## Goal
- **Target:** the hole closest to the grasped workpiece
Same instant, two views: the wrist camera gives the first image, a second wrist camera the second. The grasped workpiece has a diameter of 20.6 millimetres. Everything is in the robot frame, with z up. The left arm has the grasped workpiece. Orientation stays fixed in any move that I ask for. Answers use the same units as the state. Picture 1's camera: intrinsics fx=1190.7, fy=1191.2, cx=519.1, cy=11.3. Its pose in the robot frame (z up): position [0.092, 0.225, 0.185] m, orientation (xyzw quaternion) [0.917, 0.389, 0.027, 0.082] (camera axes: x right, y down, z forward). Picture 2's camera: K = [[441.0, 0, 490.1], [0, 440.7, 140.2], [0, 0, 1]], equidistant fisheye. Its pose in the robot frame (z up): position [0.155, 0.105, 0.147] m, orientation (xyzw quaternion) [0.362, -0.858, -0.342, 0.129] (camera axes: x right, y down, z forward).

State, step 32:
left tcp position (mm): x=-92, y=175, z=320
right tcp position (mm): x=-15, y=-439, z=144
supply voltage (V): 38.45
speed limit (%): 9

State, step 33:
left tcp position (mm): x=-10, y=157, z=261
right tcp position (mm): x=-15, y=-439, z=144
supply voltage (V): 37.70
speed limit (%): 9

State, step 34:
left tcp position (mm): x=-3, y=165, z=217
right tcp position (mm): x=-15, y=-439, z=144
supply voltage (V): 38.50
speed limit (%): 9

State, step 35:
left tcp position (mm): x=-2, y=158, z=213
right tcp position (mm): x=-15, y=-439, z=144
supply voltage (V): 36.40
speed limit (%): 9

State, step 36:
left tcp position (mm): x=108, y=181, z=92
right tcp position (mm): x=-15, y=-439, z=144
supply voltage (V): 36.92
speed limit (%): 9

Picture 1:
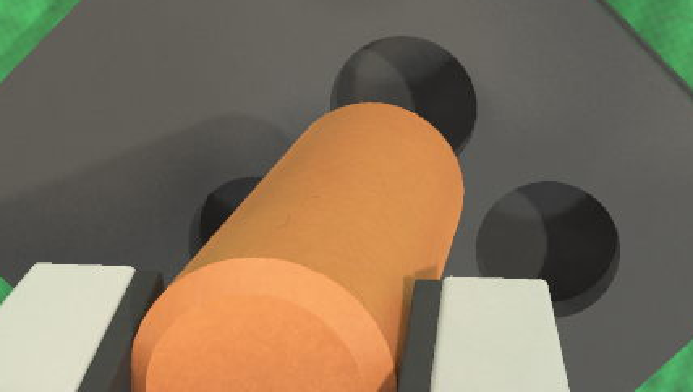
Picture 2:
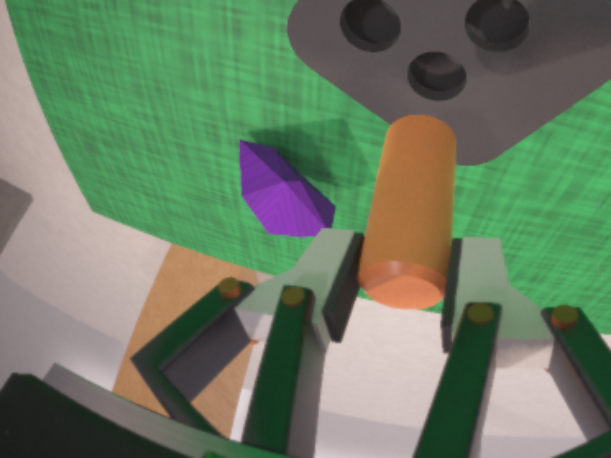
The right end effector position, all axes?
x=-15, y=-439, z=144
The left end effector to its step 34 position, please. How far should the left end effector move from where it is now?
x=-111, y=-16, z=125
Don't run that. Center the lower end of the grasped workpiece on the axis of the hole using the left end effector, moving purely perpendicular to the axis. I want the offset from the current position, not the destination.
x=-1, y=0, z=0
